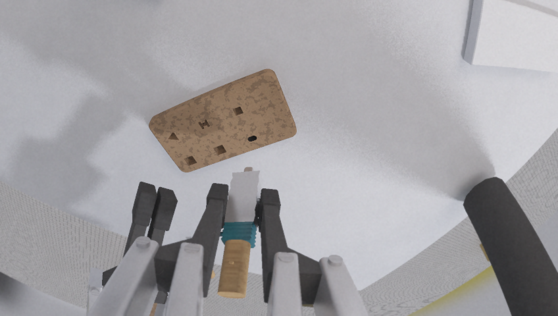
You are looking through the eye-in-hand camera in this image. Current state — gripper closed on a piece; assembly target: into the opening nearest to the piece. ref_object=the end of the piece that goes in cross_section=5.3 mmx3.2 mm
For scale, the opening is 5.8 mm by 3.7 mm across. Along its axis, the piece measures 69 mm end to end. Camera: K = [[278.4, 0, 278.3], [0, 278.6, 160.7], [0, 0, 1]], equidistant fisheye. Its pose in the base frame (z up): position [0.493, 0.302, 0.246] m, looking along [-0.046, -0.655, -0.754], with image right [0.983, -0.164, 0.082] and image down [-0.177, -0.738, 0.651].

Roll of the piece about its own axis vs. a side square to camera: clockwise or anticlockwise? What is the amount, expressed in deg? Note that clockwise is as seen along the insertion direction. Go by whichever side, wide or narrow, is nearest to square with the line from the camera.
Can't tell exactly from this view: probably between 7° anticlockwise and 41° anticlockwise. I'd look again from closer, or from another side.

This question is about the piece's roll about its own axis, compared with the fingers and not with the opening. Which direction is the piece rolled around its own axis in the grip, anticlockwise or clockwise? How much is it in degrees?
Can't tell exactly from this view: somewhere between 3° clockwise and 30° anticlockwise. I'd look again from closer, or from another side.

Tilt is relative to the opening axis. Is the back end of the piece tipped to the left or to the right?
left

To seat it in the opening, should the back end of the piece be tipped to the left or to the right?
right

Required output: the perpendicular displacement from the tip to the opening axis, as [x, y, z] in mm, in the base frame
[2.0, -0.1, 0.0]

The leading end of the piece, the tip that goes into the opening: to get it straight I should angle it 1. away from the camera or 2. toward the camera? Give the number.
1

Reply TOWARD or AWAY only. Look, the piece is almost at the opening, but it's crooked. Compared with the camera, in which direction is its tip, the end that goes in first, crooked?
TOWARD

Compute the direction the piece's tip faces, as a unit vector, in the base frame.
[0.13, 0.06, -0.99]

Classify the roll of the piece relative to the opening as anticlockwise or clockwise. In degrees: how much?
Can't tell exactly from this view: probably between 19° clockwise and 15° anticlockwise. I'd look again from closer, or from another side.

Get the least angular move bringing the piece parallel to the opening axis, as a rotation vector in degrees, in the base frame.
[-3, 8, 0]

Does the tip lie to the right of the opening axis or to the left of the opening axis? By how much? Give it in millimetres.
left, 2 mm

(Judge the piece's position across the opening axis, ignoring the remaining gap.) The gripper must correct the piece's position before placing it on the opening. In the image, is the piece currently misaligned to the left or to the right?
To the left
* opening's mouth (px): [252, 138]
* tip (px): [248, 168]
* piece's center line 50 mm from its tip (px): [236, 253]
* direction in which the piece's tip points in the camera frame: [0.04, -0.71, 0.70]
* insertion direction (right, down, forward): [-0.08, -0.65, 0.75]
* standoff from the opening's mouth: 27 mm
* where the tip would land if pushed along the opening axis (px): [249, 139]
